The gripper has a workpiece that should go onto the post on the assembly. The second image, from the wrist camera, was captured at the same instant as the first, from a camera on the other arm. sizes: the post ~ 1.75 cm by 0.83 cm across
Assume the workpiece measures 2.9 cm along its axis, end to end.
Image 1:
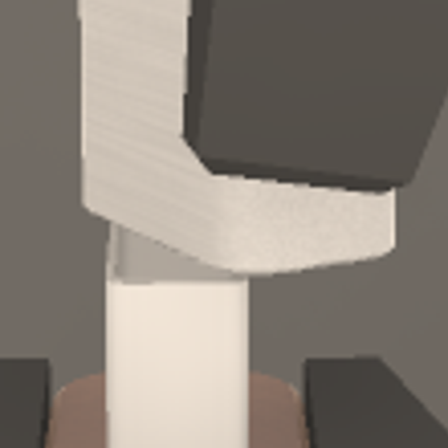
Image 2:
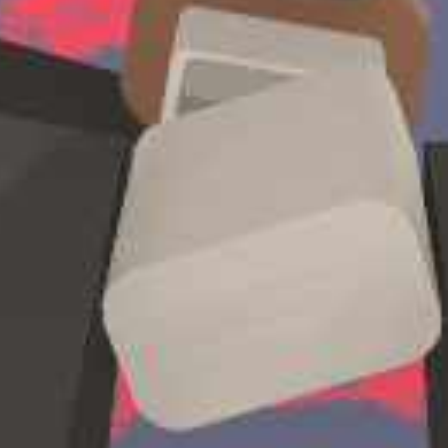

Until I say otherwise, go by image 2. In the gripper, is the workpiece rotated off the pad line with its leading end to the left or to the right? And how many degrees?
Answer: 0°
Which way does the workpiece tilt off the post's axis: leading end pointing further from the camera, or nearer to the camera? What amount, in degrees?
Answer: 0°
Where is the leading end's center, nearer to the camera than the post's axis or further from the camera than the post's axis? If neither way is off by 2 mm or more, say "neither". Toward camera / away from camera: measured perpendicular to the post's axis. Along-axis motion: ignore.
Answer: further
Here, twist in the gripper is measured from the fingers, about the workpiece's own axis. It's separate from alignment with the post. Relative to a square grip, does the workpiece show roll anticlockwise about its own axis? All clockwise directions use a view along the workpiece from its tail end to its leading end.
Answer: yes
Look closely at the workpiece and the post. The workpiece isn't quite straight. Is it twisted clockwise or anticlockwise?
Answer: anticlockwise
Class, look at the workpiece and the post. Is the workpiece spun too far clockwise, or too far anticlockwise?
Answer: anticlockwise
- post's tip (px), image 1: x=176, y=245
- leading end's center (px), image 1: x=233, y=227
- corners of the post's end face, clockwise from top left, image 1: x=112, y=210, x=240, y=210, x=249, y=283, x=104, y=284
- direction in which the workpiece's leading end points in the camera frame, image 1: [0.00, 0.97, 0.25]
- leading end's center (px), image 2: x=276, y=160
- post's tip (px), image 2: x=273, y=115
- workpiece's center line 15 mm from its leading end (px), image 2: x=274, y=235
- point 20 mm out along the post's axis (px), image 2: x=270, y=211
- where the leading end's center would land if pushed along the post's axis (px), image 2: x=276, y=157
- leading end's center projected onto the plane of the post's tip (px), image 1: x=233, y=241
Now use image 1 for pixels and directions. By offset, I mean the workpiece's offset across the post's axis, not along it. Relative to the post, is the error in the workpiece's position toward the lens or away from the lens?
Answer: Away from the lens
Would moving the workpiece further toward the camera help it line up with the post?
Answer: Yes
